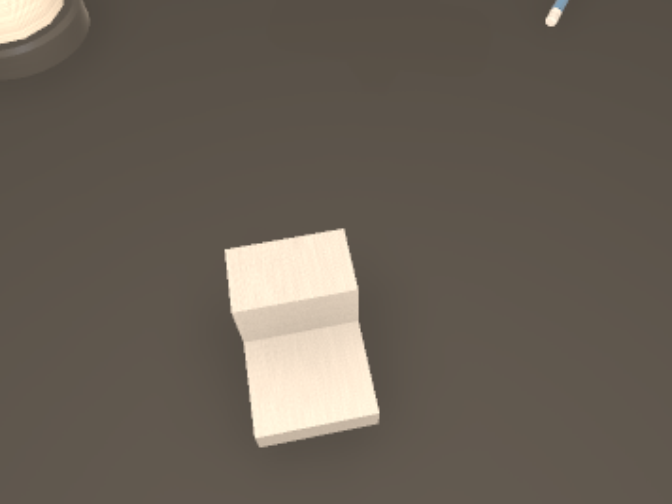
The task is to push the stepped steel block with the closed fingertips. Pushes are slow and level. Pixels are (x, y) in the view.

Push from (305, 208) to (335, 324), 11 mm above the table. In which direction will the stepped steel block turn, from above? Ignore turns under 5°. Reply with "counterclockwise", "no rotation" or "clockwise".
clockwise

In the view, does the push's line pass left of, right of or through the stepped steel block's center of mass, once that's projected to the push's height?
Right of it

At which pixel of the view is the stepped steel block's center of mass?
(299, 321)

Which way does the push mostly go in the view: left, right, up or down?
down
